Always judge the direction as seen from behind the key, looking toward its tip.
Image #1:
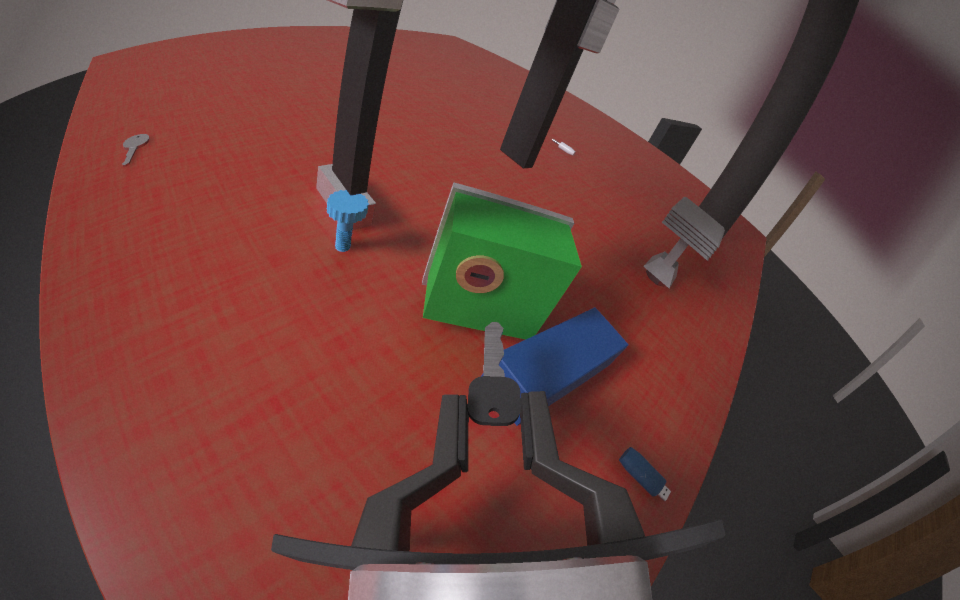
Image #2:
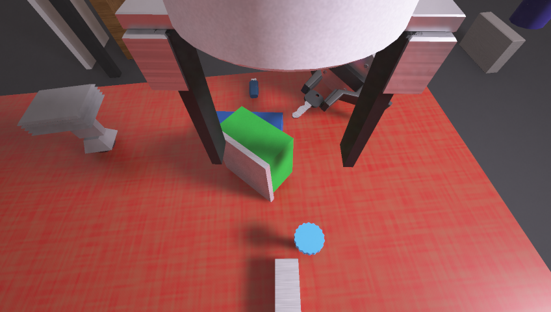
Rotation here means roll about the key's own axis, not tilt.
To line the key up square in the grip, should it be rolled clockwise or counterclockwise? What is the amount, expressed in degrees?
counterclockwise, 5°
